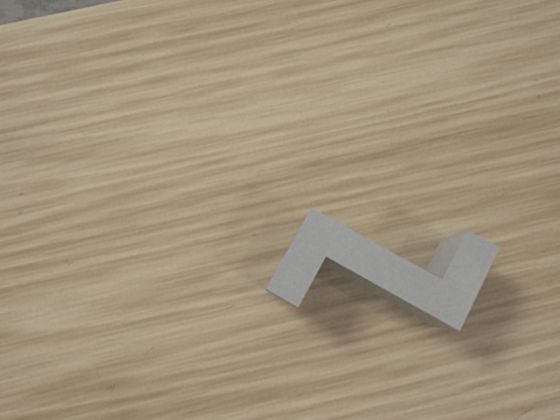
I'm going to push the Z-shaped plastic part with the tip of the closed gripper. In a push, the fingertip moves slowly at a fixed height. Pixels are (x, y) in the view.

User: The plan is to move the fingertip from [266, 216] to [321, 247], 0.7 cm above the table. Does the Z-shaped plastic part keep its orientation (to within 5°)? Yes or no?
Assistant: Yes
